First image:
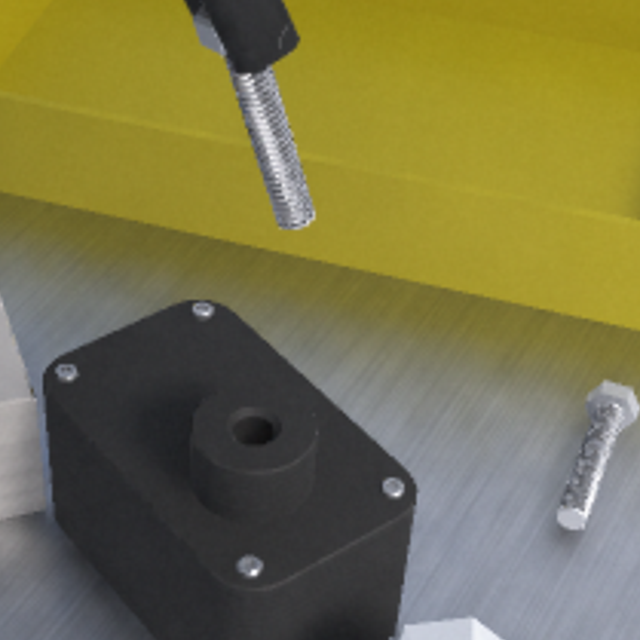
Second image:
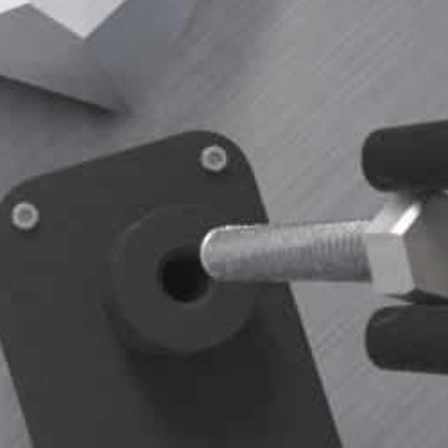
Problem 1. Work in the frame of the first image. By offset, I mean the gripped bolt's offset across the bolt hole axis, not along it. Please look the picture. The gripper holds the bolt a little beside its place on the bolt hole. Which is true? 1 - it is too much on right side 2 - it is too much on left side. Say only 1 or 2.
1

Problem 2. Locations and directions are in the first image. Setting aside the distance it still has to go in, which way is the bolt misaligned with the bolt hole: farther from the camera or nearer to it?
Farther

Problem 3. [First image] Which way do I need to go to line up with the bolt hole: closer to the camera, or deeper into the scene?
Closer to the camera.

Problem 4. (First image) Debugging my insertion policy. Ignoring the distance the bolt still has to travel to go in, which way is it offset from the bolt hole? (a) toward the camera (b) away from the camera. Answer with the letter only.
b

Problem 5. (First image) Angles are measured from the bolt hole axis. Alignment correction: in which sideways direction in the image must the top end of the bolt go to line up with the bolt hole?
Right

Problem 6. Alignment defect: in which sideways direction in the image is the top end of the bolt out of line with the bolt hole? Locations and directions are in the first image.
Left
